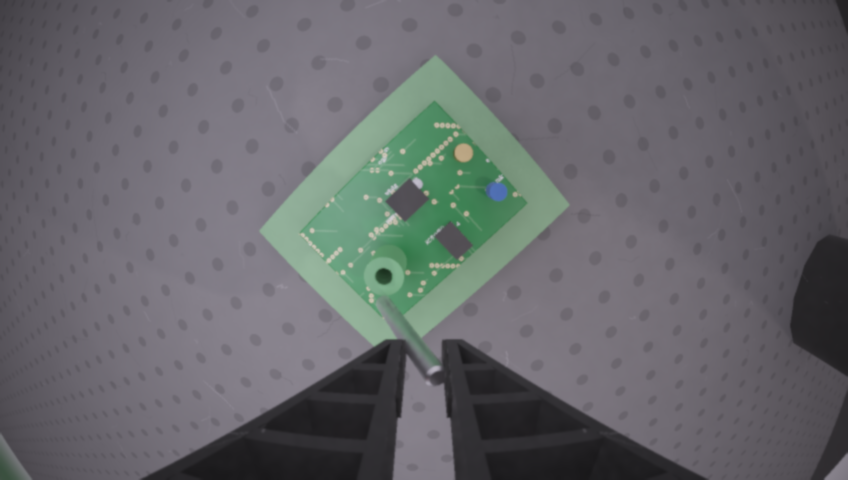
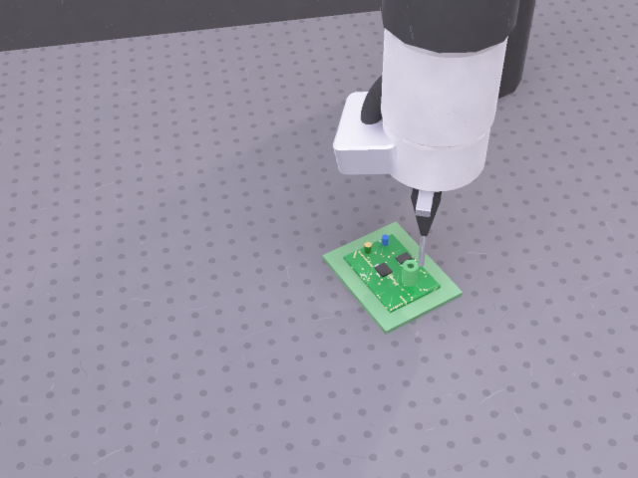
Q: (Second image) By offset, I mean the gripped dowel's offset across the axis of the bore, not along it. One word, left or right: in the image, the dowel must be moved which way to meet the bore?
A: left

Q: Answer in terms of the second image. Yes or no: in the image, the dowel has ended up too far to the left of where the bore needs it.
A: No

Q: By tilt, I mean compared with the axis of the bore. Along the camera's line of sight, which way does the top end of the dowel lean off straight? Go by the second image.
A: Away from the camera

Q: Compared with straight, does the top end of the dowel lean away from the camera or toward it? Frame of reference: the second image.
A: away

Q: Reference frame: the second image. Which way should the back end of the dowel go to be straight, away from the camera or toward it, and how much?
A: Toward the camera, 20 degrees.

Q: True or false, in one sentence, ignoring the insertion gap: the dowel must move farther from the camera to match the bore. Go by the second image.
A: True, it must move farther from the camera.

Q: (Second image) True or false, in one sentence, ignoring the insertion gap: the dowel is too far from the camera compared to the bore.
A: False, it is not too far from the camera.
